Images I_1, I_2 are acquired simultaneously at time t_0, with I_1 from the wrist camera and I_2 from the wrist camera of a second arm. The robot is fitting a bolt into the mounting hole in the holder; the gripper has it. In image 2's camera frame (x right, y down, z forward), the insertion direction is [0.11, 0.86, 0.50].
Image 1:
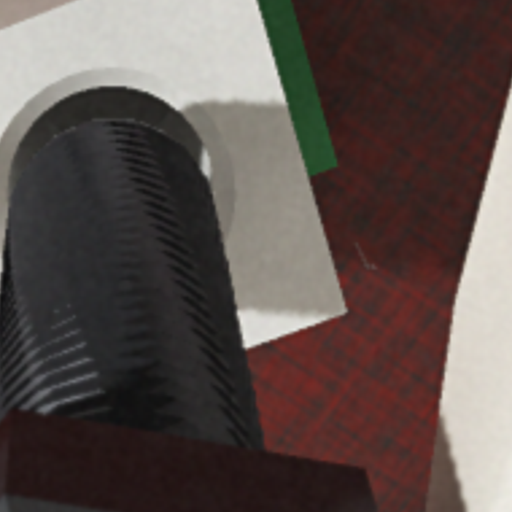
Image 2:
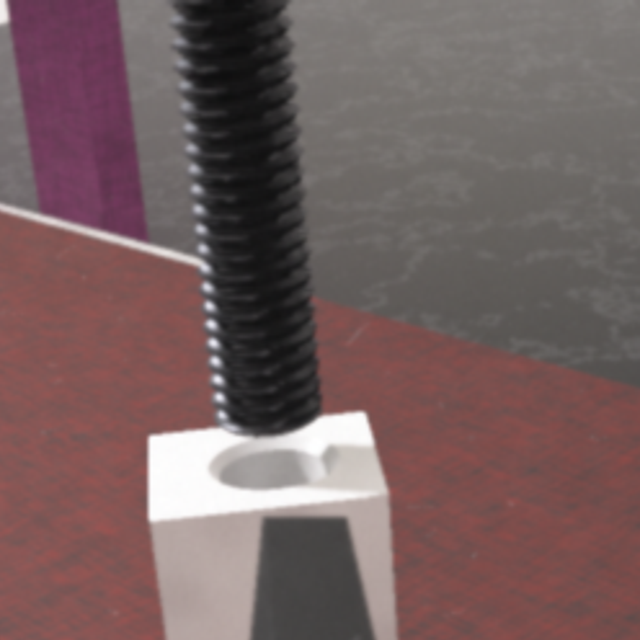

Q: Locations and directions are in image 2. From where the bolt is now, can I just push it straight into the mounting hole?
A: Yes. It's lined up and straight, so slide it straight in.

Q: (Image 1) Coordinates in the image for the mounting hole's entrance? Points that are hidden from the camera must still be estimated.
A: [110, 200]

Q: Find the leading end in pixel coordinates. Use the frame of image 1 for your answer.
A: [111, 224]

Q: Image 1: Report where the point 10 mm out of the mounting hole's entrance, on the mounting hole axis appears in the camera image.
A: [110, 226]

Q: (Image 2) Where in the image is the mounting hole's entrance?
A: [273, 462]

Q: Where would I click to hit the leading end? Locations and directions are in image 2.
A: [268, 417]

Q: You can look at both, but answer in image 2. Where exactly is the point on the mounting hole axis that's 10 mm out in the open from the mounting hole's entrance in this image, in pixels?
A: [268, 410]

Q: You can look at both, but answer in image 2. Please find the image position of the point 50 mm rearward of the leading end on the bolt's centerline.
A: [241, 132]

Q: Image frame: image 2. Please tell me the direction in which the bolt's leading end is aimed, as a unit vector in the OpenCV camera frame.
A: [0.11, 0.86, 0.50]

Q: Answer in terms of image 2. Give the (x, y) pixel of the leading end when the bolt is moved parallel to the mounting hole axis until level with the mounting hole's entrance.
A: [273, 462]

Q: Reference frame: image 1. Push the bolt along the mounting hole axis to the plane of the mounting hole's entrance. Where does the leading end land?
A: [110, 201]
